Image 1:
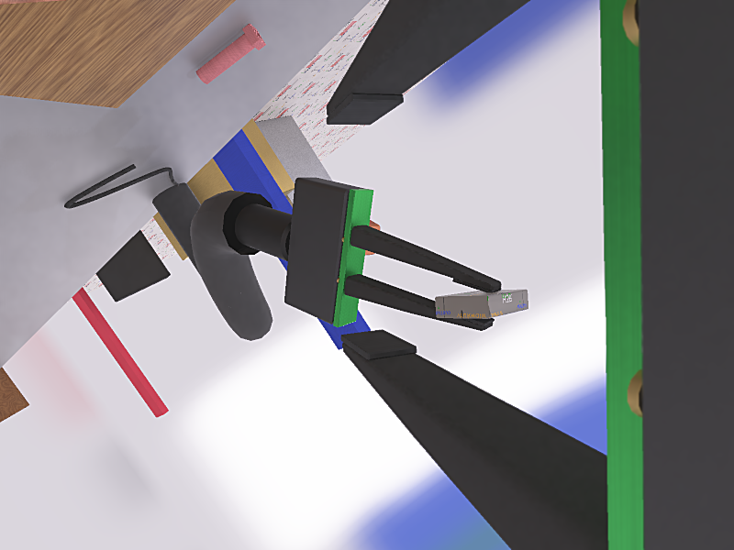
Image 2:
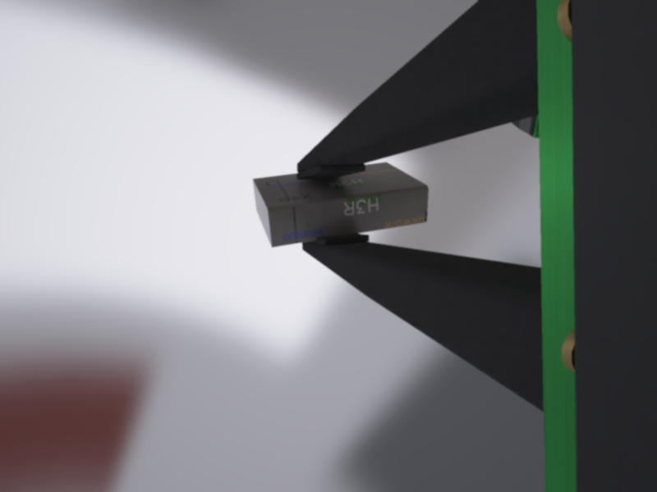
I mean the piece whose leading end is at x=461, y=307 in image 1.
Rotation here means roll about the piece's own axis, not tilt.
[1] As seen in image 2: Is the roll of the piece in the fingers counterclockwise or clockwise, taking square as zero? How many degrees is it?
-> Clockwise, 19 degrees

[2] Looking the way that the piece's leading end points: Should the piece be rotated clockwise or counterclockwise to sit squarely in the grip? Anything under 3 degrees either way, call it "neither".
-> Counterclockwise
